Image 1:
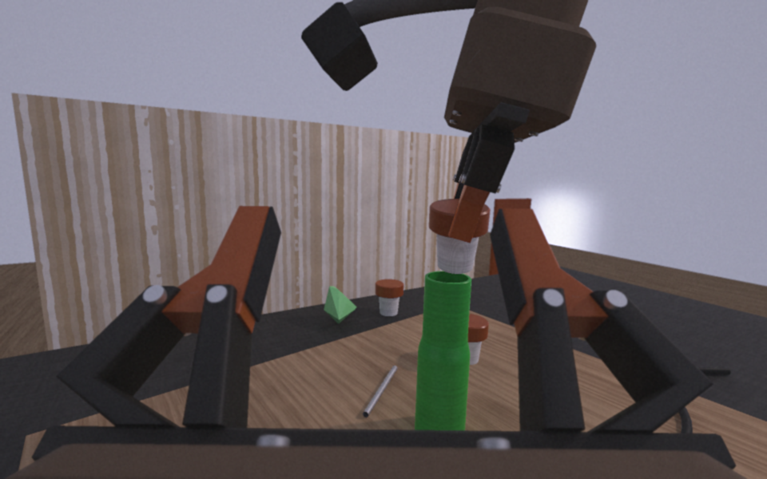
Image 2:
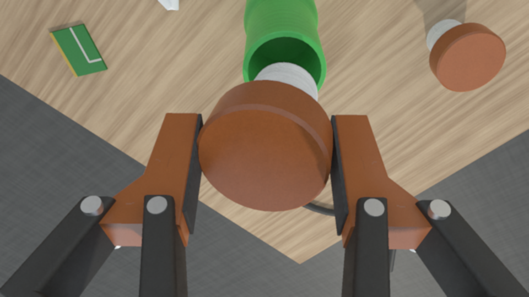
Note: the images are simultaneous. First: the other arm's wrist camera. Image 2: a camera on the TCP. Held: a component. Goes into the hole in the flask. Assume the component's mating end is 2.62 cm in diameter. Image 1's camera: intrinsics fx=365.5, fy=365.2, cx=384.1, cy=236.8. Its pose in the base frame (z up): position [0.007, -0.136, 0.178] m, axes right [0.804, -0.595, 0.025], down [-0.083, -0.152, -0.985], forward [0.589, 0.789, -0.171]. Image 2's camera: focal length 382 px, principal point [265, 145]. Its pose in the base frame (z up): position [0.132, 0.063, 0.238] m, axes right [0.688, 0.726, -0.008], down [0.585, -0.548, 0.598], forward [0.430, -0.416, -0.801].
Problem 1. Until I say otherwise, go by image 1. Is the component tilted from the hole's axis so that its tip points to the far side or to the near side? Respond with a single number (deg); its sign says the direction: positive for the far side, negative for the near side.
11
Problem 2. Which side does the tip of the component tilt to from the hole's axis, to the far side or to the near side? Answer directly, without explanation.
Far side
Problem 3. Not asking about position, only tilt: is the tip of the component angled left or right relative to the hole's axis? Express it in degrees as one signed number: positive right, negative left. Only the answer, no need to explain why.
-1
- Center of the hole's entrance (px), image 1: [448, 276]
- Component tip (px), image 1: [455, 266]
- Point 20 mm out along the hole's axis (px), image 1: [449, 247]
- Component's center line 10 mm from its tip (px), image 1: [456, 251]
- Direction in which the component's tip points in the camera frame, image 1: [0.00, 0.93, 0.36]
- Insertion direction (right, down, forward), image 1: [-0.02, 0.98, 0.17]
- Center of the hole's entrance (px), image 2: [284, 72]
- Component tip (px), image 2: [285, 92]
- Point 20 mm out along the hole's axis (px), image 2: [286, 100]
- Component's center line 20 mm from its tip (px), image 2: [274, 123]
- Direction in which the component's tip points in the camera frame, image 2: [0.20, -0.59, 0.78]
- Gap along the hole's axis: 7.6 mm
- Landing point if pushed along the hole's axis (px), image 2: [284, 82]
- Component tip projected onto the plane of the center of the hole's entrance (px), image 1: [454, 277]
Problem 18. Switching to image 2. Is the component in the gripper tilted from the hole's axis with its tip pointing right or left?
Right
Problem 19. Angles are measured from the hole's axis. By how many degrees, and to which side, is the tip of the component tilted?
11° to the right
